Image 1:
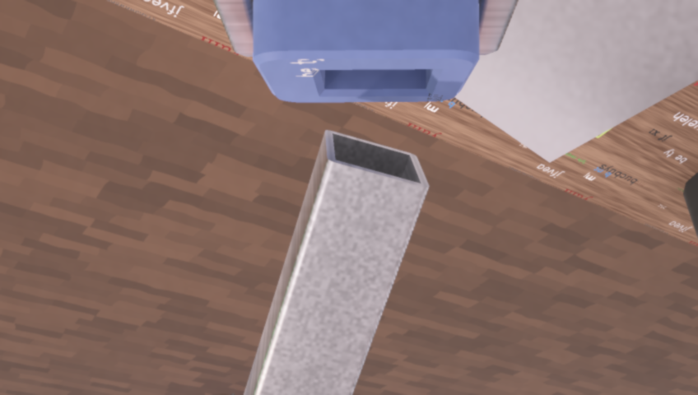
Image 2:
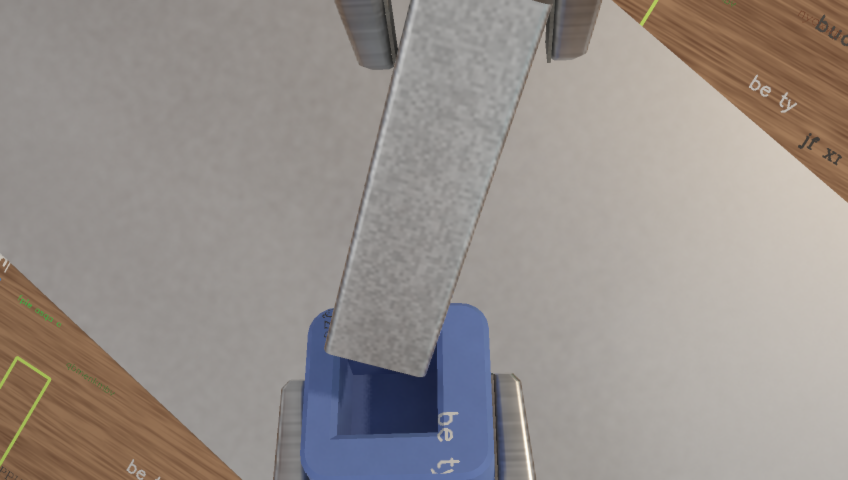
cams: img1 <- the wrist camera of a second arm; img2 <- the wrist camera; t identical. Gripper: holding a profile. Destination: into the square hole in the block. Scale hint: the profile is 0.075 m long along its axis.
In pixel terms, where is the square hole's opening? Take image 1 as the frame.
[376, 84]
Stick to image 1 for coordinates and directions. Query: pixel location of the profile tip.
[374, 157]
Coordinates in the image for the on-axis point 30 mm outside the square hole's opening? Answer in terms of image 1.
[376, 242]
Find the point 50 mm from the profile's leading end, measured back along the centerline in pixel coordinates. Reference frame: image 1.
[304, 365]
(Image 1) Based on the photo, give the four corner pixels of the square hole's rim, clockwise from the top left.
[318, 71], [435, 70], [425, 94], [324, 95]
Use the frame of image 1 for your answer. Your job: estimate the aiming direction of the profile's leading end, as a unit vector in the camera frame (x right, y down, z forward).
[0.30, -0.89, -0.34]
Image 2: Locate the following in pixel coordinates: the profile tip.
[381, 331]
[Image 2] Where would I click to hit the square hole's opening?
[387, 383]
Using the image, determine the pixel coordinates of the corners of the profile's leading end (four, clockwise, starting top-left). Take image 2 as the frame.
[341, 288], [435, 312], [425, 378], [322, 352]
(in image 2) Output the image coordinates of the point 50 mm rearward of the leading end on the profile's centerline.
[446, 111]
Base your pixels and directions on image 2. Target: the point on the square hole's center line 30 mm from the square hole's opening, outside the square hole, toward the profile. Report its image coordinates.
[369, 321]
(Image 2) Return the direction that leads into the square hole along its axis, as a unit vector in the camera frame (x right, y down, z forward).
[0.07, 0.50, 0.86]
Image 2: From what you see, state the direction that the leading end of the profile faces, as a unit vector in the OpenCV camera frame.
[-0.24, 0.79, 0.56]
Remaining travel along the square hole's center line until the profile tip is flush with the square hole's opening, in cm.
1.3 cm
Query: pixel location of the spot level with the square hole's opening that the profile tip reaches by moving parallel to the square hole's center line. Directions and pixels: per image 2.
[388, 358]
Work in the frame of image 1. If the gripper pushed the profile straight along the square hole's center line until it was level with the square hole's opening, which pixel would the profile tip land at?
[374, 90]
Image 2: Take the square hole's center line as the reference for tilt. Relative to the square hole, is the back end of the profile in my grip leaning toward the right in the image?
Yes
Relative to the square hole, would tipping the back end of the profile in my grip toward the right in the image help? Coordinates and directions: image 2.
No
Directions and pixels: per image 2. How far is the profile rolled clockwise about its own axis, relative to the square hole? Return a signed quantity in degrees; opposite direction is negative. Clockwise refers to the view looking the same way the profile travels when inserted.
8
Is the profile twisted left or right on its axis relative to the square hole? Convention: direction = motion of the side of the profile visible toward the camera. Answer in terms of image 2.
left
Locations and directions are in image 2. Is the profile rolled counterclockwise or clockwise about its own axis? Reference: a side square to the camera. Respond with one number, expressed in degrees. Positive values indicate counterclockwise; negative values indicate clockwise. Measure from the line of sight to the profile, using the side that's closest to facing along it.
3
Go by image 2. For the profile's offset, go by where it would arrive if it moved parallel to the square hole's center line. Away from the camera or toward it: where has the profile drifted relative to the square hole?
Away from it
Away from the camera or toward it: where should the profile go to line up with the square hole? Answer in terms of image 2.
Toward it
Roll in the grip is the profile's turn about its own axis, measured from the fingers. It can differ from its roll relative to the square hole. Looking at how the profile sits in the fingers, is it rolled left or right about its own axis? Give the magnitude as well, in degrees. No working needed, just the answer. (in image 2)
left, 4°
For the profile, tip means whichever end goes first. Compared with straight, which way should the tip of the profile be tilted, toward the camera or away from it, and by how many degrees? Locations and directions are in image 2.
Away from the camera, 19°
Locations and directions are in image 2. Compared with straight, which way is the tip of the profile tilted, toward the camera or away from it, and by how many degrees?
Toward the camera, 19°
